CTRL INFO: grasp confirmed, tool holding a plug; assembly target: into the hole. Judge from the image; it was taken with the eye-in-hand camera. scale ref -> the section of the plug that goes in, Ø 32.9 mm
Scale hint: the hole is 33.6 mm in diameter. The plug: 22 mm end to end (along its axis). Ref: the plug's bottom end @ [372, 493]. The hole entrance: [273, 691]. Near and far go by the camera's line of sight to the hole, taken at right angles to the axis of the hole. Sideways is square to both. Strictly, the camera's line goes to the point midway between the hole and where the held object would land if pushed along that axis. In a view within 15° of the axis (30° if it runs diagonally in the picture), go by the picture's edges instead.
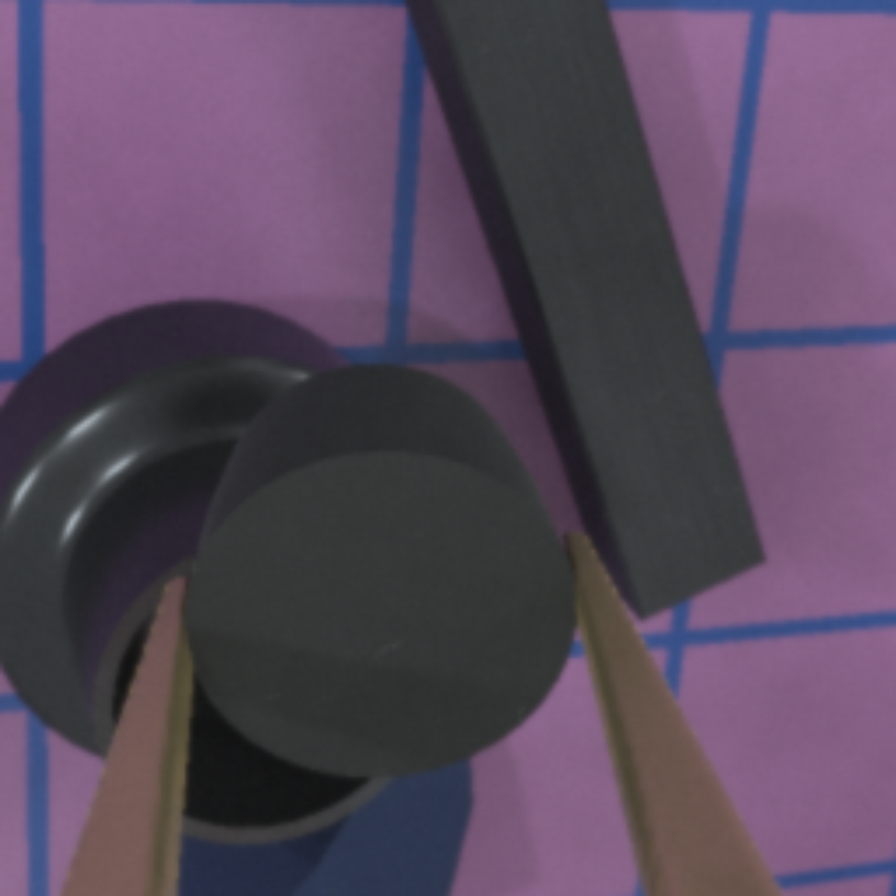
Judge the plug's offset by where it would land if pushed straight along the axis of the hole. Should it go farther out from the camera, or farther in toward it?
Farther out from the camera, 17.0 mm.

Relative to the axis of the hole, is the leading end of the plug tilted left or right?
right

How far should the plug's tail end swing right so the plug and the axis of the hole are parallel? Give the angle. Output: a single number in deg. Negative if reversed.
14.8
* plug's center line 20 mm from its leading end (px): [381, 607]
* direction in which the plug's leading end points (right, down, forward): [-0.06, -0.47, 0.88]
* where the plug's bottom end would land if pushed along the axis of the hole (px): [361, 478]
